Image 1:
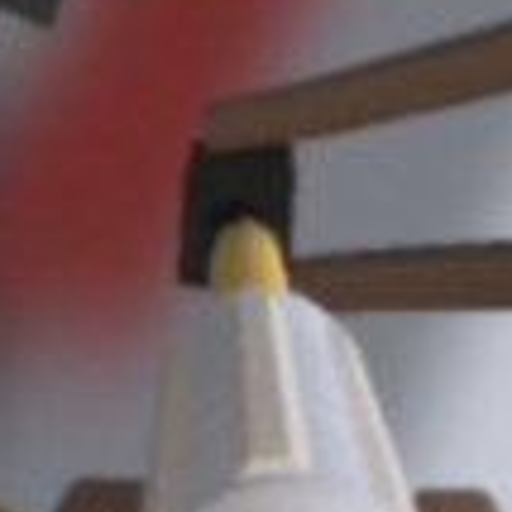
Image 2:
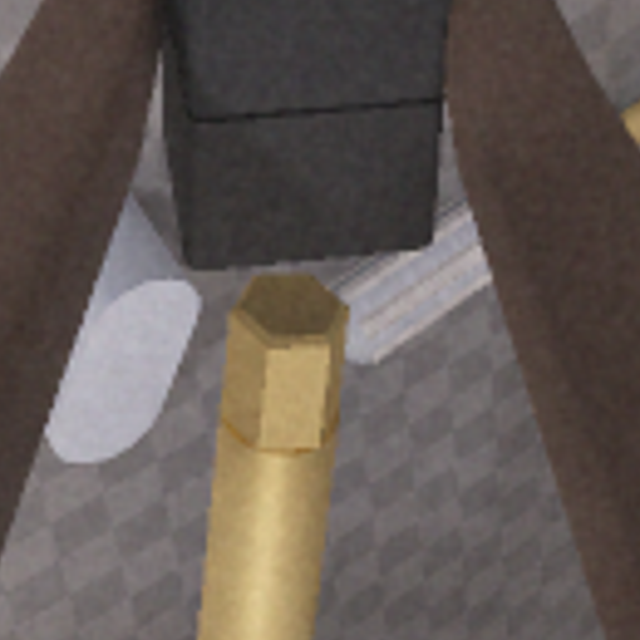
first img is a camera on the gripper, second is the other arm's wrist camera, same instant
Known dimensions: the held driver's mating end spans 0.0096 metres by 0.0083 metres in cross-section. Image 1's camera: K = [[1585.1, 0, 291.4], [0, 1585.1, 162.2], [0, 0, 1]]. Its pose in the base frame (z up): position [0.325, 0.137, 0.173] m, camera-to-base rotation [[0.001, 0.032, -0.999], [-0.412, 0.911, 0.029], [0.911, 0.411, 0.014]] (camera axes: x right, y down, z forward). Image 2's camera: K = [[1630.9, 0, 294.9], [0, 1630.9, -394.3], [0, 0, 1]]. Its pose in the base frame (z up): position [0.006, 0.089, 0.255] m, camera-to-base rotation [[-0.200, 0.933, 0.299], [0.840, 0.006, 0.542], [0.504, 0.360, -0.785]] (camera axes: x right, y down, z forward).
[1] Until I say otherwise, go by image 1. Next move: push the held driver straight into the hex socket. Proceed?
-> No. Tilt the held driver's tail end 2.6° left and 3.5° down in the image, pivoting on its tip. Shift the held driver 1.5 mm left. Then slide it straight in.

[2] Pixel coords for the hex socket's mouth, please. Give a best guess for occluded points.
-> (236, 231)

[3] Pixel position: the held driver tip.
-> (244, 248)

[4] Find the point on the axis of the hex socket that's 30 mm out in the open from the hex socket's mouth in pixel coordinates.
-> (229, 285)

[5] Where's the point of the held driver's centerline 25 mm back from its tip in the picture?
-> (248, 285)

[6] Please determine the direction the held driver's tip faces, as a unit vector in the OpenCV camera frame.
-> [-0.05, -0.14, 0.99]

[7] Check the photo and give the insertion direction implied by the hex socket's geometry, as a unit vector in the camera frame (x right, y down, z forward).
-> [-0.01, -0.20, 0.98]

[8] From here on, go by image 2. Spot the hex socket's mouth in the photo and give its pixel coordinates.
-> (292, 183)

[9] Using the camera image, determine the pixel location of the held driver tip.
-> (291, 304)

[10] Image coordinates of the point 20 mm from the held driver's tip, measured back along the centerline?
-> (269, 511)

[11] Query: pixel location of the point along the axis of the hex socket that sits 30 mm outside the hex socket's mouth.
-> (280, 485)

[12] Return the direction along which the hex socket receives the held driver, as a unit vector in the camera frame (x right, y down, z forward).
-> [0.03, -0.95, -0.32]

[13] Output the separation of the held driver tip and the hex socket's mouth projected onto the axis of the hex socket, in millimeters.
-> 10.1 mm

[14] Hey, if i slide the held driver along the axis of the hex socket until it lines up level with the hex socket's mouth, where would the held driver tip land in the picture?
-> (295, 196)

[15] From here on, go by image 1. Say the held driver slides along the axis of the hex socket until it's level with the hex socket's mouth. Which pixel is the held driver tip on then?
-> (246, 232)

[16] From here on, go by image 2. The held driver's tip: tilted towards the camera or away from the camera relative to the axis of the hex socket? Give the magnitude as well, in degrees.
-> away, 3.1°

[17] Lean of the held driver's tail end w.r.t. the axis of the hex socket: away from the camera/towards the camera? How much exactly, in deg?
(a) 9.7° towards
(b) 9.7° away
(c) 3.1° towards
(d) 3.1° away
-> c

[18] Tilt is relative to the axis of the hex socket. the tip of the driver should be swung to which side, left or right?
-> left

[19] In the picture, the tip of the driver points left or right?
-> right
